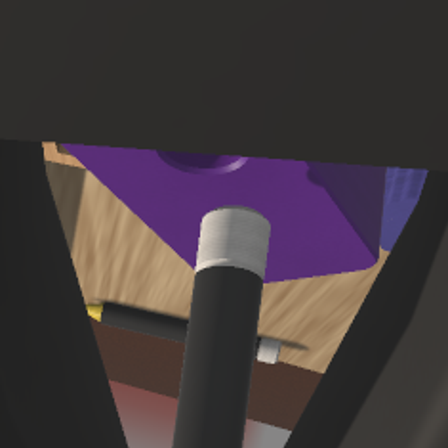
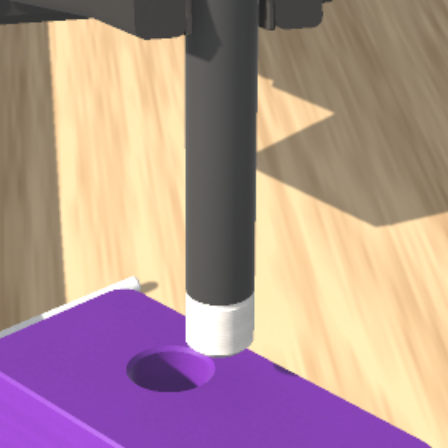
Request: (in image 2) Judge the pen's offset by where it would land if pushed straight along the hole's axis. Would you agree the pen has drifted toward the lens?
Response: Yes
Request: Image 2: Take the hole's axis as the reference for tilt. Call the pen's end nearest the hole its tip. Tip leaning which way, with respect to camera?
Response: Away from the camera.
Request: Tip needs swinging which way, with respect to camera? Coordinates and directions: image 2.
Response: Toward the camera.
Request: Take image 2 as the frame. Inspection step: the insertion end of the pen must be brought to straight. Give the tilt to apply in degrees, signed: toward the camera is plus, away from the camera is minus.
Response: 2°
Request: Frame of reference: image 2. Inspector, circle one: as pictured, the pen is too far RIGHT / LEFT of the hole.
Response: Right
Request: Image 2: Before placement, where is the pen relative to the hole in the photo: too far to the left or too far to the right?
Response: It's too far to the right.
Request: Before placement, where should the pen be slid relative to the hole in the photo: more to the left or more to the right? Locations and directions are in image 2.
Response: It should be slid more to the left.
